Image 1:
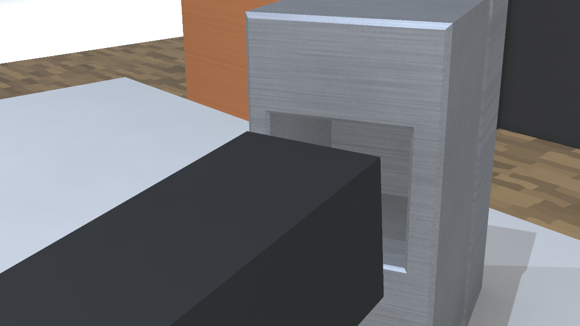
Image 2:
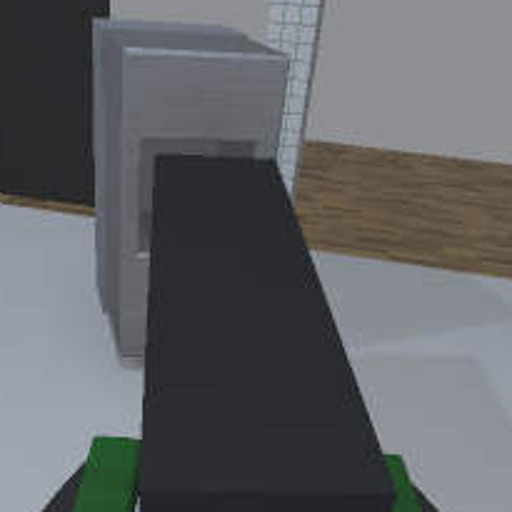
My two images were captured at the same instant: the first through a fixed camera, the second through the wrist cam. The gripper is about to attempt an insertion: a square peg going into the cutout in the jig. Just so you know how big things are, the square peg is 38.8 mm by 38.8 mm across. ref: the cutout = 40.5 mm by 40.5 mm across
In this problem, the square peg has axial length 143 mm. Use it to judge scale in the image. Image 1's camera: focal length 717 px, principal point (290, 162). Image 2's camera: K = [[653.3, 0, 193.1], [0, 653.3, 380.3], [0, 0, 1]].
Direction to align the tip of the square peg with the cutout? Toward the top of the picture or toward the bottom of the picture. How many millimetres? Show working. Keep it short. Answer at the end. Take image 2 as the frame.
Leading end at (210, 213), cutout at (196, 200)
Gap along the axis ≈ 17.6 mm
Pushed straight in, it lands at (199, 197)
Its miss has a component of 2.8 px toward the top of the picture
Scale that way ≈ 2.74 px/mm
Offset = 2.8 / 2.74 = 1.0 mm
Final answer: down, 1.0 mm

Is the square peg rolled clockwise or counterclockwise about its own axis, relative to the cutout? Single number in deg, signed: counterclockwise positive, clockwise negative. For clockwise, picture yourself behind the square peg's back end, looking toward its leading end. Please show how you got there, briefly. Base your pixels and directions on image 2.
Across its leading end, its midline runs from (153, 210) to (267, 215)
Matched to the cutout, that would run from (153, 209) to (267, 216)
So it's rolled about 1° counterclockwise
Final answer: 1

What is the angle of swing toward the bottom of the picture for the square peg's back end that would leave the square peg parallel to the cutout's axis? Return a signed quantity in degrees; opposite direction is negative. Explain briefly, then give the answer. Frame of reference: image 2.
Leading end at (210, 213)
50 mm back along its center line: (219, 288)
If it were straight, that would be at (254, 273)
The difference has a component of 13.6 px toward the bottom of the picture
At about 3.32 px/mm, that's 13.6 / 3.32 = 4.1 mm
Its back end leans asin(4.1 / 50) = 5° that way, so its leading end points toward the top of the picture
Final answer: -5

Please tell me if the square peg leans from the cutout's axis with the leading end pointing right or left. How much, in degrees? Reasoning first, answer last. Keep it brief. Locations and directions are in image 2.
Leading end at (210, 213)
50 mm back along its center line: (219, 288)
If it were straight, that would be at (254, 273)
The difference has a component of 33.0 px left
At about 3.5 px/mm, that's 33.0 / 3.5 = 9.4 mm
Its back end leans asin(9.4 / 50) = 11° that way, so its leading end points right
Final answer: right, 11 deg
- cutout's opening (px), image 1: (335, 191)
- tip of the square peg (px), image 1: (314, 212)
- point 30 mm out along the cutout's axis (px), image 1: (292, 235)
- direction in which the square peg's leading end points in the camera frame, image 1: [0.56, -0.38, 0.73]
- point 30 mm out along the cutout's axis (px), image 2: (217, 229)
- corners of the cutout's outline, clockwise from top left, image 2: (142, 140), (257, 142), (244, 252), (139, 254)
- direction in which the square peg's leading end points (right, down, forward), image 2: [-0.03, -0.62, 0.78]
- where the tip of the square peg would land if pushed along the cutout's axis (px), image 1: (338, 188)
